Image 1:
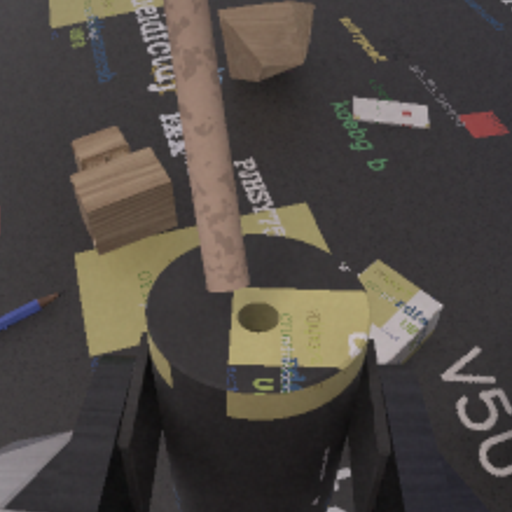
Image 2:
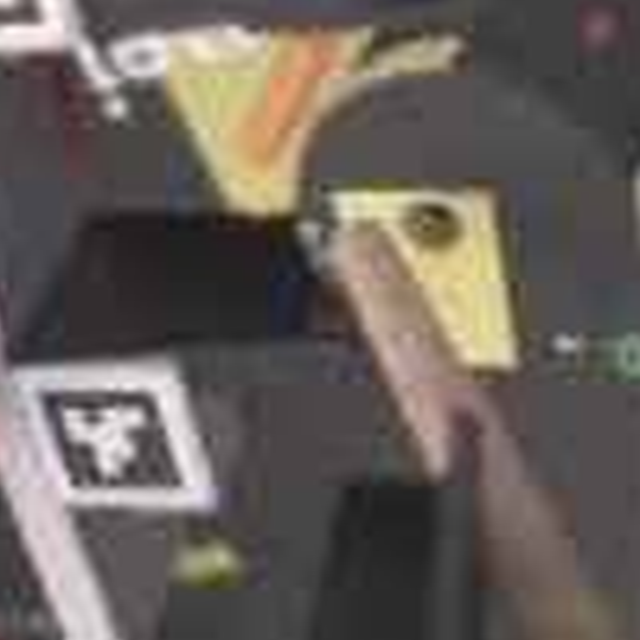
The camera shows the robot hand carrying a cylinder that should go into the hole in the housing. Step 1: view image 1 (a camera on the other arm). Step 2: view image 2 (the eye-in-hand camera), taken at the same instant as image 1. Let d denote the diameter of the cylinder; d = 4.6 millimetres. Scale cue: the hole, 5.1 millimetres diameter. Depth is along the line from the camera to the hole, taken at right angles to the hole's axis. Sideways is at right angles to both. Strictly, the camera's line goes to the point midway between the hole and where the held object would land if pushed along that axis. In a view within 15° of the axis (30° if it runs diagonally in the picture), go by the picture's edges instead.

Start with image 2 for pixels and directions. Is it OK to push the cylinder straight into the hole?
No. Tilt the cylinder's back end 20° to the left and 24° away from the viewer, pivoting on its tip. Move the cylinder 4.2 mm to the right and 1.5 mm away from the viewer. Then slide it straight in.
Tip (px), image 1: x=228, y=286
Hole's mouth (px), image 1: x=258, y=317
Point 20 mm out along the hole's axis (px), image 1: x=263, y=174
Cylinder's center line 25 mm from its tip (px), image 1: x=193, y=54
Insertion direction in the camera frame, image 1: [-0.02, 0.71, 0.71]
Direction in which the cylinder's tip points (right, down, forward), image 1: [0.14, 0.96, 0.26]
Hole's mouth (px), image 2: x=431, y=227
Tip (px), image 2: x=362, y=245
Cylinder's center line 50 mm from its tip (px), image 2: x=554, y=612
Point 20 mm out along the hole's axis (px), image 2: x=358, y=389
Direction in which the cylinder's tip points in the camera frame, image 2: [-0.30, -0.43, 0.85]
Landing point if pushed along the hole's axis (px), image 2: x=389, y=191
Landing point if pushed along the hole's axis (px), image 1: x=229, y=333
